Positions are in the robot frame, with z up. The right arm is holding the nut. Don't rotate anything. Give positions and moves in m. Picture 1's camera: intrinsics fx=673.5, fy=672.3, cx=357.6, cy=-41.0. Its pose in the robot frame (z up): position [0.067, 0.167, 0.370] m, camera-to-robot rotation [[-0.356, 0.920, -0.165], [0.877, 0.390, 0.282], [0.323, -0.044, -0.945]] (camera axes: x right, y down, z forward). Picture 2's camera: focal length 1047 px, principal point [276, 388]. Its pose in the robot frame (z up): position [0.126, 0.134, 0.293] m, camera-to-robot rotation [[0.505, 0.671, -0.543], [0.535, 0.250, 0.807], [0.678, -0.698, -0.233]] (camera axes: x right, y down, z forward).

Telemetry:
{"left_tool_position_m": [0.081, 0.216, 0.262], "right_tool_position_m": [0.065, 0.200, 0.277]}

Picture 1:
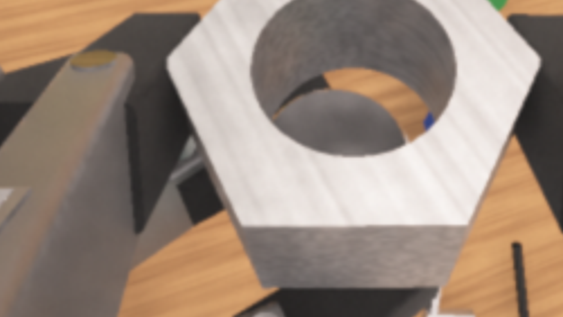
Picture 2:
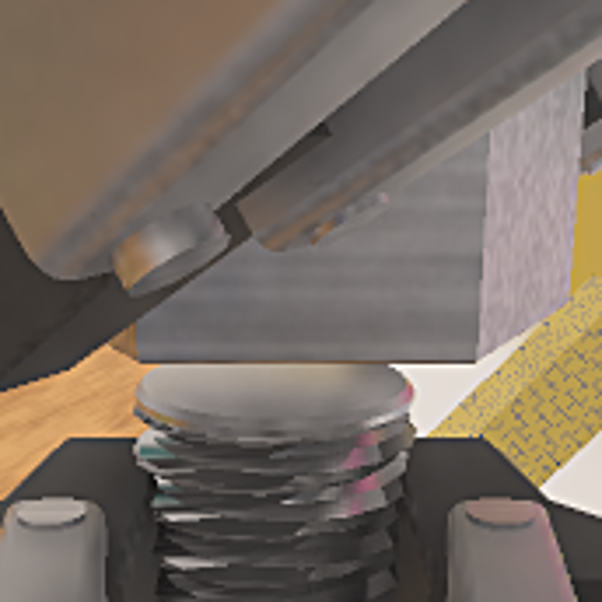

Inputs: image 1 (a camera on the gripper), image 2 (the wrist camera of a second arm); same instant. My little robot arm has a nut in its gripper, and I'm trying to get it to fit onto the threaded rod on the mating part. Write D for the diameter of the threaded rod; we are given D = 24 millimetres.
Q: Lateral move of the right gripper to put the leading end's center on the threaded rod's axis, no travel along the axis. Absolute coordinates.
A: [0.065, 0.197, 0.276]
